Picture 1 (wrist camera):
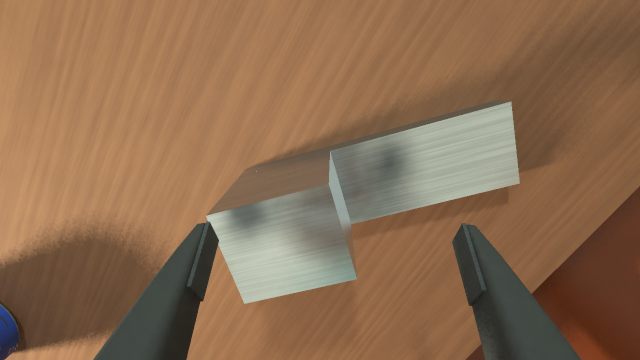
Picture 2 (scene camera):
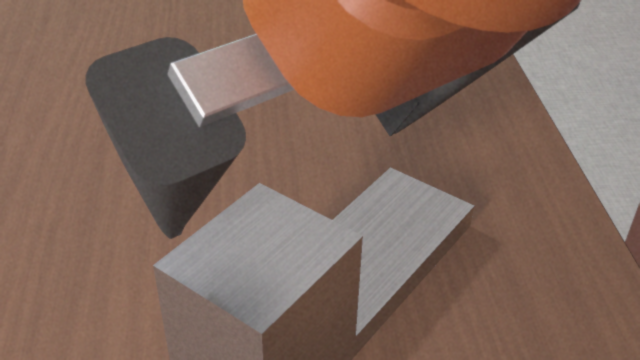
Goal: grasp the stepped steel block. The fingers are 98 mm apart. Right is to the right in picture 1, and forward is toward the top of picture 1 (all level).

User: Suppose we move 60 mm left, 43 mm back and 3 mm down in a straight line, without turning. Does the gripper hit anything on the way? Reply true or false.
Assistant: false
